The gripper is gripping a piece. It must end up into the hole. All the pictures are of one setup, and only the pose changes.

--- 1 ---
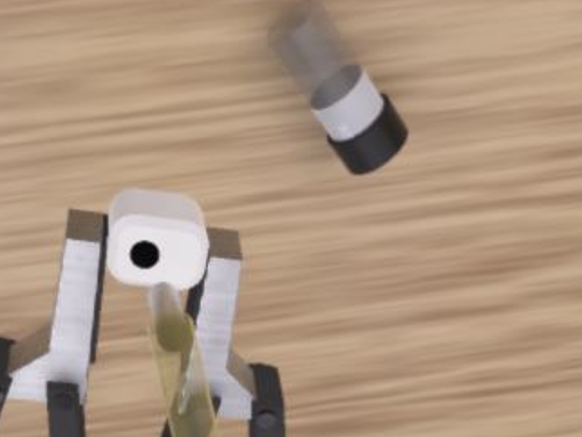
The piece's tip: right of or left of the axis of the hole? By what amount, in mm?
right, 2.5 mm
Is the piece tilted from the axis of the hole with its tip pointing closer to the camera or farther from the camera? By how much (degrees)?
closer, 3°
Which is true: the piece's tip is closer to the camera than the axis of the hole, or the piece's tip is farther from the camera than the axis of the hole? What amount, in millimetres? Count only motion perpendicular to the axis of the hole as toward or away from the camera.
closer, 3.4 mm
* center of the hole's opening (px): x=144, y=255

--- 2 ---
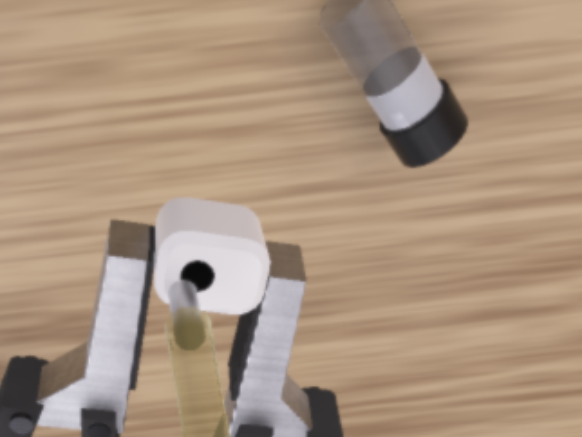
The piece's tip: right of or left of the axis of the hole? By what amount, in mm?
left, 2.7 mm
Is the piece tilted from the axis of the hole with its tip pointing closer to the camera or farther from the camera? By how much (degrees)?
closer, 2°
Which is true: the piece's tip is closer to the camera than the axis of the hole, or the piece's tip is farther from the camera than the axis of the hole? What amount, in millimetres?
farther, 1.8 mm
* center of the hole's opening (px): x=197, y=276

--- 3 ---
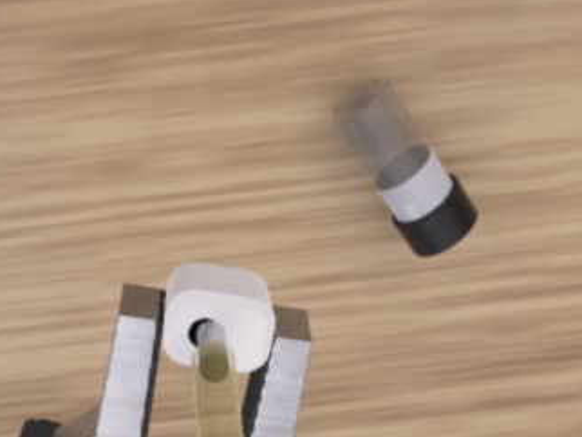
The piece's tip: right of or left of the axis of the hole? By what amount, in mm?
right, 1.1 mm
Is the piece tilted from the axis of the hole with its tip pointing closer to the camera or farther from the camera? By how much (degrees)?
0°
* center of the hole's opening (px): x=204, y=333

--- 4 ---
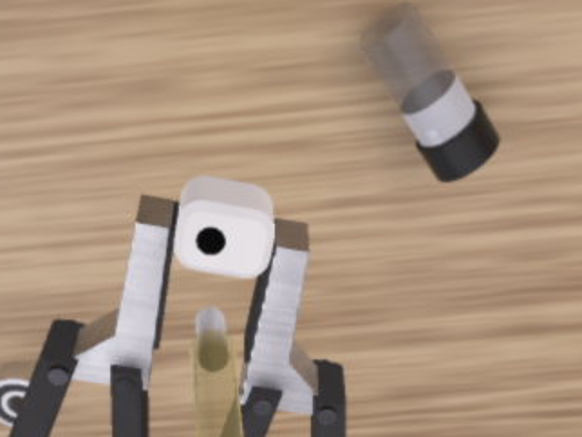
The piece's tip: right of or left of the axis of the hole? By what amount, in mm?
right, 0.6 mm
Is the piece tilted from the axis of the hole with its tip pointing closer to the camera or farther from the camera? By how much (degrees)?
farther, 2°
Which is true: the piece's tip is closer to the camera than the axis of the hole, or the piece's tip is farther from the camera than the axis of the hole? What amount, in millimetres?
farther, 3.8 mm
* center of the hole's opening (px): x=210, y=241

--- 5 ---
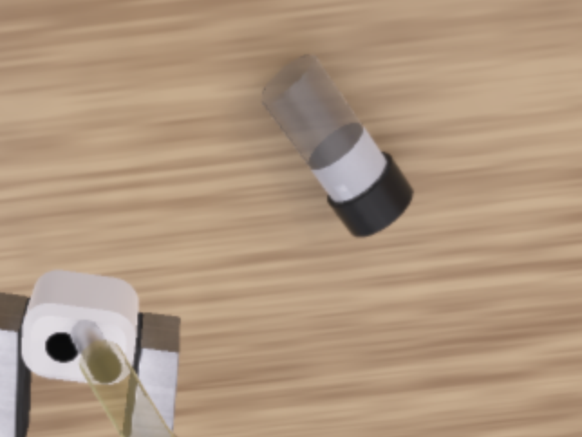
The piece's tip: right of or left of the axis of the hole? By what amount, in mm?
right, 3.1 mm
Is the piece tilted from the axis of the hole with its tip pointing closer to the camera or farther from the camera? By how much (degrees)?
farther, 6°
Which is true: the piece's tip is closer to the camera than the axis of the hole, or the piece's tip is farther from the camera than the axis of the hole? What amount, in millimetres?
closer, 4.1 mm
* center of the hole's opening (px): x=62, y=347

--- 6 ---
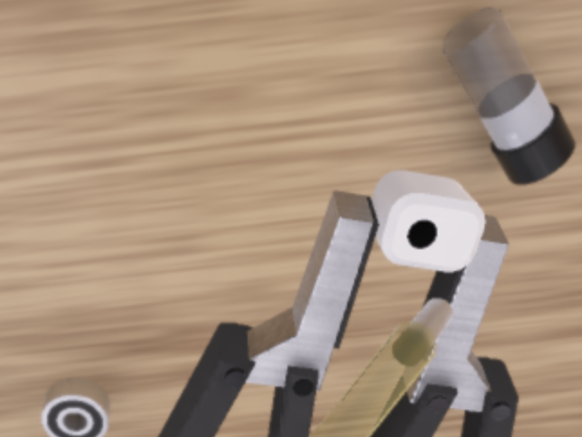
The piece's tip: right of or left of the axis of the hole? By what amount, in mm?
left, 4.3 mm
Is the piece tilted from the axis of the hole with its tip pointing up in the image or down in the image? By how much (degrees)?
up, 4°
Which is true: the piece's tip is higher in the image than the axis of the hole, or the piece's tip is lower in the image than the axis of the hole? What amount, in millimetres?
lower, 1.8 mm
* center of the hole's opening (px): x=422, y=234
